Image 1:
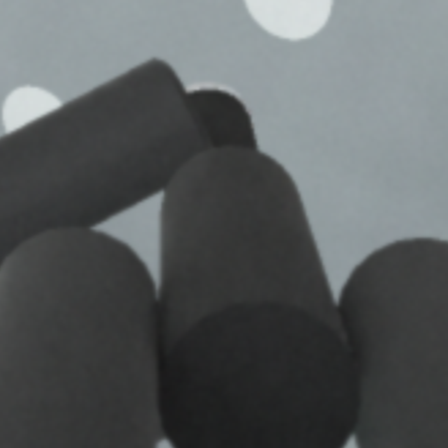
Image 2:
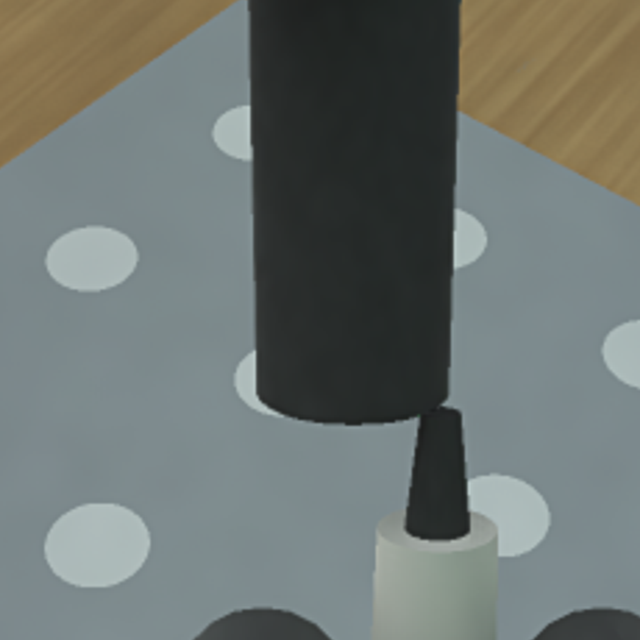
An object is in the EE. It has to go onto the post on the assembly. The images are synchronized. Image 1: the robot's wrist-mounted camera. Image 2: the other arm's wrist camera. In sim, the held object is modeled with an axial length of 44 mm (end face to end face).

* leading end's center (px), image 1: (231, 214)
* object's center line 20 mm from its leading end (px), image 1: (241, 281)
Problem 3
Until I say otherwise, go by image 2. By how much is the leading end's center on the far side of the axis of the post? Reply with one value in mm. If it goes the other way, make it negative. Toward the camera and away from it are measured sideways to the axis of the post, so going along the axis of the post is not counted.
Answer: +3
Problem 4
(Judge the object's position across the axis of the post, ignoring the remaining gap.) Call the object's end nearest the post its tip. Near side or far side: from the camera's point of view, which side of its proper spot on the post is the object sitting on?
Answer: Far side
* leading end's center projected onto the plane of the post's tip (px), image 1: (231, 213)
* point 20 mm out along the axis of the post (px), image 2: (449, 100)
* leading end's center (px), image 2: (352, 395)
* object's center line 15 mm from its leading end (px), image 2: (353, 171)
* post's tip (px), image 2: (440, 413)
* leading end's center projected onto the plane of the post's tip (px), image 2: (352, 397)
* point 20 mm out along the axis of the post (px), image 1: (235, 359)
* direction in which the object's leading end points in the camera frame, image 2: [0.00, 0.92, 0.40]
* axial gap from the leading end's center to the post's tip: 0 mm
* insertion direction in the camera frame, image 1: [-0.01, -0.22, 0.97]
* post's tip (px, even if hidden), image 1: (226, 282)
